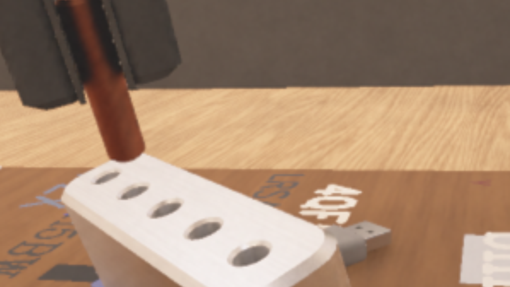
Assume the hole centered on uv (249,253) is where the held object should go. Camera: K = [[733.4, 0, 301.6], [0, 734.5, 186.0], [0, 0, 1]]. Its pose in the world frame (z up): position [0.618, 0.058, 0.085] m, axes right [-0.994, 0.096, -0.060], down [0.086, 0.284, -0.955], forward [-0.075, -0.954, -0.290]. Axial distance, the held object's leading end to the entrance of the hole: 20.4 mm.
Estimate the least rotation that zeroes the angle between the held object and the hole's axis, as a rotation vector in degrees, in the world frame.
[9, 7, -3]

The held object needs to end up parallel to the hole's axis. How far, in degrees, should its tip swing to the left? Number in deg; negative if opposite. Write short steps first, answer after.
Tip at (128, 155)
20 mm back along its center line: (92, 46)
If it were straight, that would be at (80, 44)
The difference has a component of 11.5 px to the right
At about 6.51 px/mm, that's 11.5 / 6.51 = 1.8 mm
Its rear end leans asin(1.8 / 20) = 5° that way, so its tip points to the left
Answer: -5

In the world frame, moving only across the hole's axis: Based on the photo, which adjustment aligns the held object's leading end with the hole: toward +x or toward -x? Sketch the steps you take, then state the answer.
Move to the right ≈ 12.8 mm, along [-0.95, -0.16, 0.26]
Move away from the viewer ≈ -11.1 mm, along [0.19, -0.98, 0.09]
x: 12.8 × -0.95 + -11.1 × 0.19 = -14.3 mm
Answer: -x

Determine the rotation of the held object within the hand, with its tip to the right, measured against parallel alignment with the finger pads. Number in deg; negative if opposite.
0

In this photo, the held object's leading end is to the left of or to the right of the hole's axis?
left

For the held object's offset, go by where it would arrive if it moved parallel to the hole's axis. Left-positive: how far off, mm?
12.8 mm

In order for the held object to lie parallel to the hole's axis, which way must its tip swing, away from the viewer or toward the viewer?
toward

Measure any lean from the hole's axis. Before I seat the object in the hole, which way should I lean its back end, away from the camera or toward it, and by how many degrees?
Away from the camera, by 10 degrees.

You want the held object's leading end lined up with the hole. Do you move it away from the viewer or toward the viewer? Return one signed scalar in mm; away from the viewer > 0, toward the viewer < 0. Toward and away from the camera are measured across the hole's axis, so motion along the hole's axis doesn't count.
-11.1

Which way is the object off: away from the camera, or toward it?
away

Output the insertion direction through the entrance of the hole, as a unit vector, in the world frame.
[-0.24, -0.13, -0.96]

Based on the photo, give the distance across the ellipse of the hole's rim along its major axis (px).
40 px

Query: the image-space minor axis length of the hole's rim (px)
19 px

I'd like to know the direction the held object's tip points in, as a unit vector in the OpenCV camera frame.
[0.14, 0.82, 0.56]

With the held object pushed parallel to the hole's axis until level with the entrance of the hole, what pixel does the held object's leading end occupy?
(170, 254)
